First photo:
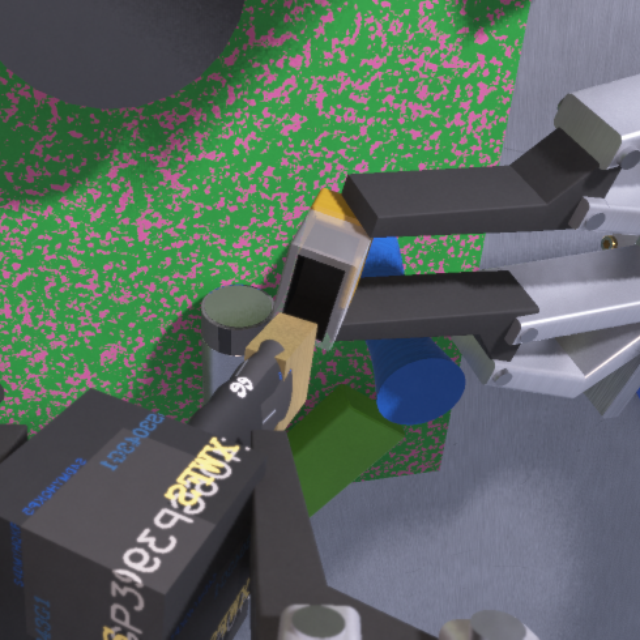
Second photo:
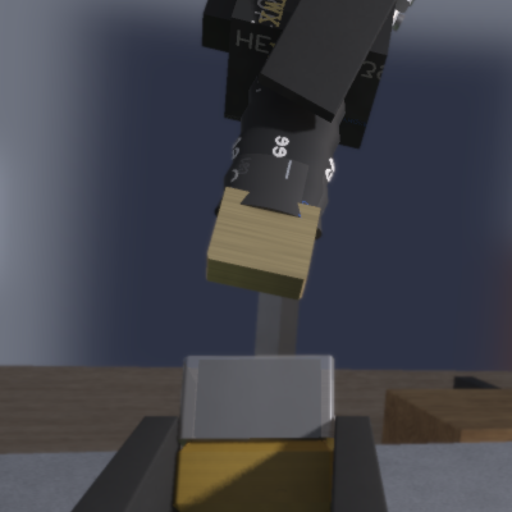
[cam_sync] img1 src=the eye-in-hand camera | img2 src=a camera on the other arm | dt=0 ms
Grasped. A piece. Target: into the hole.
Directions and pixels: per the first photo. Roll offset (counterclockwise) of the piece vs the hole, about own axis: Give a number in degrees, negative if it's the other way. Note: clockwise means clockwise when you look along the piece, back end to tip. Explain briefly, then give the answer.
Across its tip, its midline runs from (276, 349) to (311, 361)
Matched to the hole, that would run from (277, 347) to (311, 363)
So it's rolled about 9° counterclockwise
Final answer: 9

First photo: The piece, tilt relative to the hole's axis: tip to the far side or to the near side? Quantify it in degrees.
far side, 8°

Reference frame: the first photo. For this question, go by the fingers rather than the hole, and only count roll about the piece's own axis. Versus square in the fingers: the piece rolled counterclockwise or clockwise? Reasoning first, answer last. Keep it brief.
Across its tip, its midline runs from (276, 349) to (311, 361)
Square in the fingers, that would run from (276, 351) to (312, 360)
So it's rolled about 4° clockwise
Final answer: clockwise

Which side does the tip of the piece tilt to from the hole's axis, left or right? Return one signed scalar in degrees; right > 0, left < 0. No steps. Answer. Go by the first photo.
9

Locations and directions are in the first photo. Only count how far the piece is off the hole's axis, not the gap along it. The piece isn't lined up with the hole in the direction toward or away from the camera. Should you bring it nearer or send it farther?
Nearer

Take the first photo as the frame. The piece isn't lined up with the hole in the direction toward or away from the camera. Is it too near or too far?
Too far

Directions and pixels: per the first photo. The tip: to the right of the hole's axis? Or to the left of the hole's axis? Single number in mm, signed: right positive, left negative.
1.7

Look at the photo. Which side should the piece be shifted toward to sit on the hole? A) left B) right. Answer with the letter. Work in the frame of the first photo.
A
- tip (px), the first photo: (294, 355)
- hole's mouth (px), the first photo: (310, 299)
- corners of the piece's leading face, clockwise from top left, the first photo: (281, 313), (317, 324), (306, 396), (272, 384)
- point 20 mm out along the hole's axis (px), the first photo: (279, 363)
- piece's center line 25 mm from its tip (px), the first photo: (234, 427)
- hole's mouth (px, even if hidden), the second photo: (262, 368)
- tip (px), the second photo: (254, 280)
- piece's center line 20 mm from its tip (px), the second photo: (276, 187)
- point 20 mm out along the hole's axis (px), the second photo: (266, 256)
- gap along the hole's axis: 14.9 mm
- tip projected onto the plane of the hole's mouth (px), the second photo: (251, 365)
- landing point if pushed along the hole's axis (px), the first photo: (316, 308)

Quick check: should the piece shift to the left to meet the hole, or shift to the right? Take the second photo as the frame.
It should shift to the right.

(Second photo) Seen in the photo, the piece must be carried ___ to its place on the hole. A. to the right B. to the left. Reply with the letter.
A

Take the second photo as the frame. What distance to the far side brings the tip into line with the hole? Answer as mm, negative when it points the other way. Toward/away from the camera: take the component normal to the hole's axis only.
1.4

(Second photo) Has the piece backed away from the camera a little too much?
No
